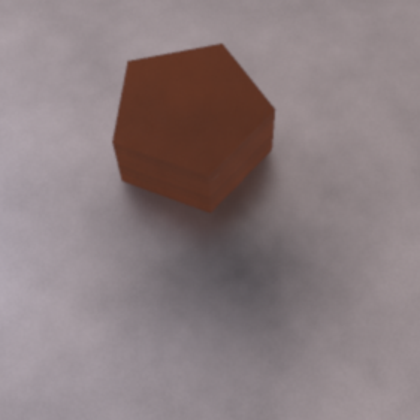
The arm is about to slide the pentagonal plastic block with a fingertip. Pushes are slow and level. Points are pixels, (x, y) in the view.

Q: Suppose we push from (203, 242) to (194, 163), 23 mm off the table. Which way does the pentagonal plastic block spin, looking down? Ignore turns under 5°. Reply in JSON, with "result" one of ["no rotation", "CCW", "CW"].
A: {"result": "no rotation"}

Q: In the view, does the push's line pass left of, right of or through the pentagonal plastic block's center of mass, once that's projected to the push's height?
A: Through it

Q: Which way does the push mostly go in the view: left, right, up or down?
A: up
